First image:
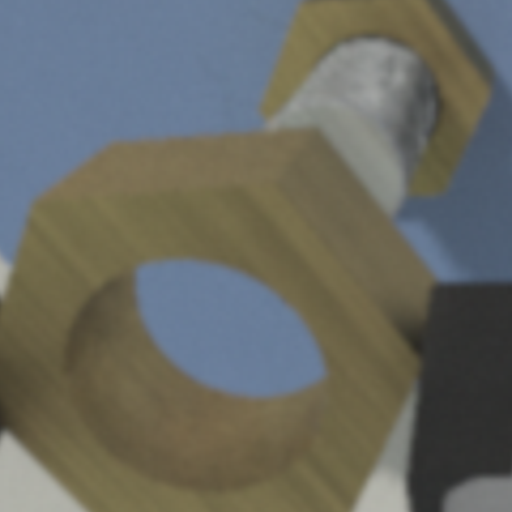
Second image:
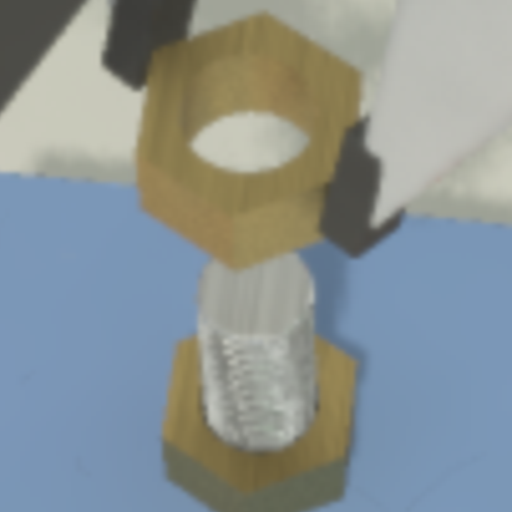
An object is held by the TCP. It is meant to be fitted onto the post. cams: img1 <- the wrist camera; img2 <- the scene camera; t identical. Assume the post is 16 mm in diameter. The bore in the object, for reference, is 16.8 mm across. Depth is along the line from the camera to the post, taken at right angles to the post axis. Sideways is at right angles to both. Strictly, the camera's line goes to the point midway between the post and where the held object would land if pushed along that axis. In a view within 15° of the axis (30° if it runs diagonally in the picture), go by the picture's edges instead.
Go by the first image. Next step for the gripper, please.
It's lined up and straight, so slide it straight on.
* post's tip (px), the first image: (328, 176)
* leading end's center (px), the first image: (248, 298)
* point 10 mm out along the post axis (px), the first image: (308, 208)
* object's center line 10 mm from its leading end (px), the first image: (211, 356)
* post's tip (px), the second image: (254, 289)
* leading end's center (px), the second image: (251, 170)
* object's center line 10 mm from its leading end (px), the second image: (249, 127)
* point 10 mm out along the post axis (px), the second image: (252, 251)
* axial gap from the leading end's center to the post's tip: 3.09 cm
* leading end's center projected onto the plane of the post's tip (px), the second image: (256, 291)
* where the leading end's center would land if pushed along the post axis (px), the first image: (324, 176)
